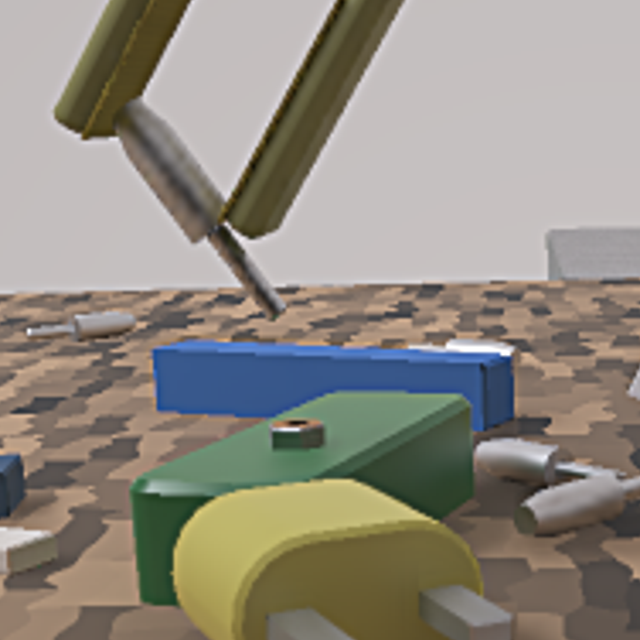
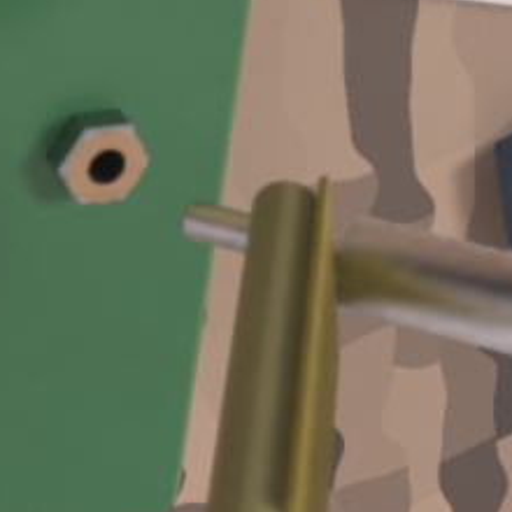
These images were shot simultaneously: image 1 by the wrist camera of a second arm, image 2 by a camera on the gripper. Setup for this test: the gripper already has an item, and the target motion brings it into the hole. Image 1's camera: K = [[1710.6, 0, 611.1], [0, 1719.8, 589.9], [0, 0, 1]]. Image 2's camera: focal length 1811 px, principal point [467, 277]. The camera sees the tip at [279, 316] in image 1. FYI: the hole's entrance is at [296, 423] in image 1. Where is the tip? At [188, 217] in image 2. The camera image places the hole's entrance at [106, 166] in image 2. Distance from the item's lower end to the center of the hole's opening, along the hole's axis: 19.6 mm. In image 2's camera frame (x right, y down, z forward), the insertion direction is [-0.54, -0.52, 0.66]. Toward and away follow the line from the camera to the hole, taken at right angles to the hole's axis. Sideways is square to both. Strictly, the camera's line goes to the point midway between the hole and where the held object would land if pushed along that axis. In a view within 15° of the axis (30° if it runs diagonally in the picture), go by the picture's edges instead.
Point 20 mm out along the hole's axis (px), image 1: [288, 310]
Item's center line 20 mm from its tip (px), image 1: [207, 219]
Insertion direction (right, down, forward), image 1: [0.02, 0.96, 0.28]
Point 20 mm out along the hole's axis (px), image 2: [189, 262]
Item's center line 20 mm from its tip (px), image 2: [372, 266]
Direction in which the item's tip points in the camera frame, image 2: [-0.92, -0.24, 0.31]
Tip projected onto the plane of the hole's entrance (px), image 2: [106, 125]
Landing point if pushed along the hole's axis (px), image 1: [287, 428]
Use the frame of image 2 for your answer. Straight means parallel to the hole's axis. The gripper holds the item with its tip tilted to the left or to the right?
The tip is tilted to the left.
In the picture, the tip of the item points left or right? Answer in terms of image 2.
left
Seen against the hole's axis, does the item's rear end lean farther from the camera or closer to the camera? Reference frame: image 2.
Farther
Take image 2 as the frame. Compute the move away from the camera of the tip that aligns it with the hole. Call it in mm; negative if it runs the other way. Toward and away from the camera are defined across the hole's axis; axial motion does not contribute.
4
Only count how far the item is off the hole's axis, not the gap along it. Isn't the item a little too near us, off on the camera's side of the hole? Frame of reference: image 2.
Yes
